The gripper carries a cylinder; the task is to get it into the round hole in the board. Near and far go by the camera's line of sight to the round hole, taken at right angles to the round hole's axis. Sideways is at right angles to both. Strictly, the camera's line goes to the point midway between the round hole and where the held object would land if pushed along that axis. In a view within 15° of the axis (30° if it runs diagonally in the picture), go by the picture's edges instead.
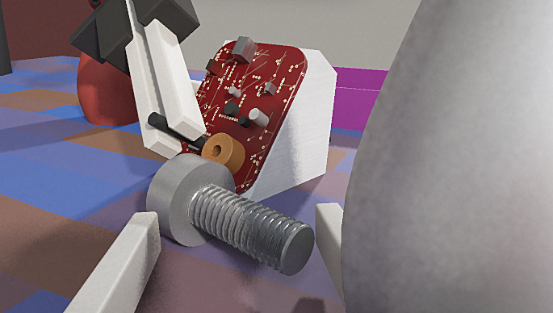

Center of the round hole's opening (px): (216, 150)
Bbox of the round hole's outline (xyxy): [211, 145, 221, 156]
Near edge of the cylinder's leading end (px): (204, 144)
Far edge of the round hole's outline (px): (212, 148)
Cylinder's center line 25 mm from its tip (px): (157, 121)
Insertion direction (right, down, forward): [0.57, 0.31, 0.76]
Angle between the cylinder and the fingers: 97°
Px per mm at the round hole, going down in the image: 2.3
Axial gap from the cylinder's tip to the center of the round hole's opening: 10.7 mm
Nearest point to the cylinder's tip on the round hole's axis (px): (199, 141)
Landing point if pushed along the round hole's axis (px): (216, 151)
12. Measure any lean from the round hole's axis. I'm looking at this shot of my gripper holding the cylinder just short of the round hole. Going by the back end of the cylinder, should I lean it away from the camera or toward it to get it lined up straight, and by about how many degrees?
Away from the camera, 5°
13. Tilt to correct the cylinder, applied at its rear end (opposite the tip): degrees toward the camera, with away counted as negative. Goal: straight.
-5°
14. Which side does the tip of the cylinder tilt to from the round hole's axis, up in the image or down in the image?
Up
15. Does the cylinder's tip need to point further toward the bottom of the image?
Yes
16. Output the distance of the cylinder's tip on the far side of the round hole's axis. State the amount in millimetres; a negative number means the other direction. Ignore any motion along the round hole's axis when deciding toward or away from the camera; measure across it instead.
-0.5
